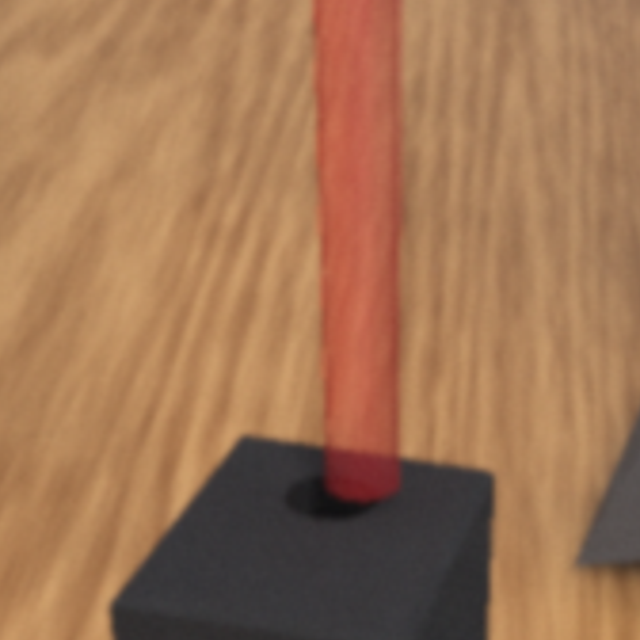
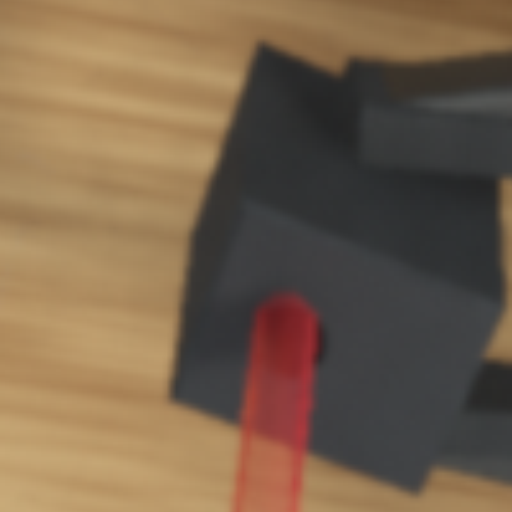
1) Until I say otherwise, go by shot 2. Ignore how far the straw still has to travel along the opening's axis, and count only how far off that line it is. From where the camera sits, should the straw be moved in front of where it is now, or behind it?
behind

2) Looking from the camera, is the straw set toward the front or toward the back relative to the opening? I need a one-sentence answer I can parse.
It is set toward the front.
